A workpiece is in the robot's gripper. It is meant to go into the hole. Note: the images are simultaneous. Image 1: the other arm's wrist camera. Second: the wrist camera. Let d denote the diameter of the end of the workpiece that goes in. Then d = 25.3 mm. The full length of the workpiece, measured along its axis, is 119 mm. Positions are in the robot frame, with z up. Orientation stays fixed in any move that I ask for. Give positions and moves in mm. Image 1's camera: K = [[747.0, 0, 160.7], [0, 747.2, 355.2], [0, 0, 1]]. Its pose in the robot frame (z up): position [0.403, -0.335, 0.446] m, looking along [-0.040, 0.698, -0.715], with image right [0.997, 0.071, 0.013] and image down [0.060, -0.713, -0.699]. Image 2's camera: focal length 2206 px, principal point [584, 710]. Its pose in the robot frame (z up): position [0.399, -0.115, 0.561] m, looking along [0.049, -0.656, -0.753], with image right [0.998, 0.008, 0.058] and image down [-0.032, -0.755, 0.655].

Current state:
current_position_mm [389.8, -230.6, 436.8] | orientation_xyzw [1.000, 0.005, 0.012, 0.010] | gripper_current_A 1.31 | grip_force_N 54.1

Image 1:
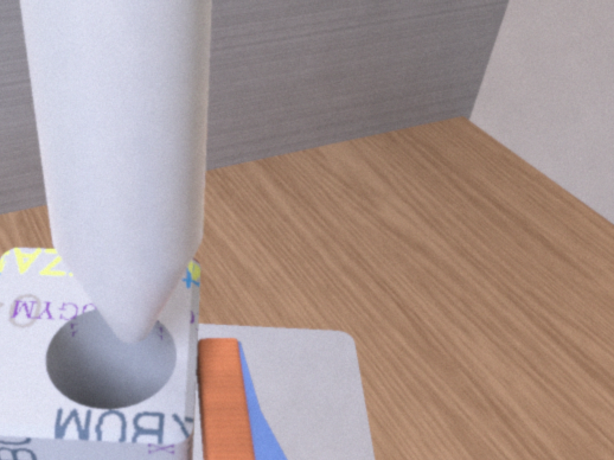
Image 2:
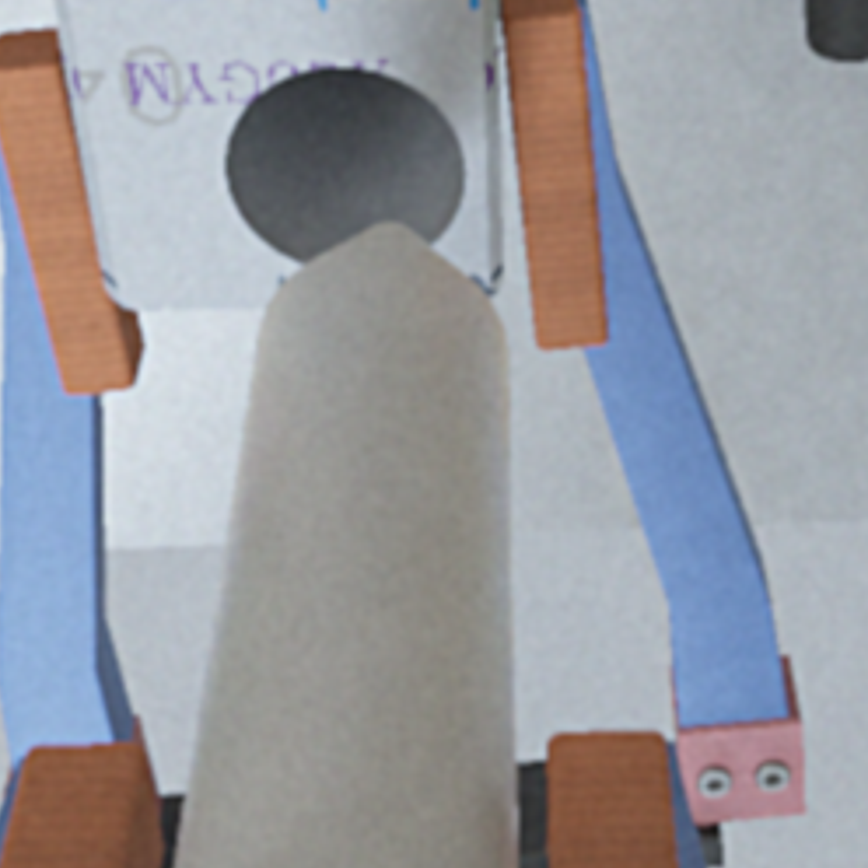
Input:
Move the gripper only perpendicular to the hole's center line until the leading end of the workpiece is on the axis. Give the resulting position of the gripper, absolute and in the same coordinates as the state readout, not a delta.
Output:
[384.8, -228.1, 437.0]
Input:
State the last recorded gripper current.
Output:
1.31 A
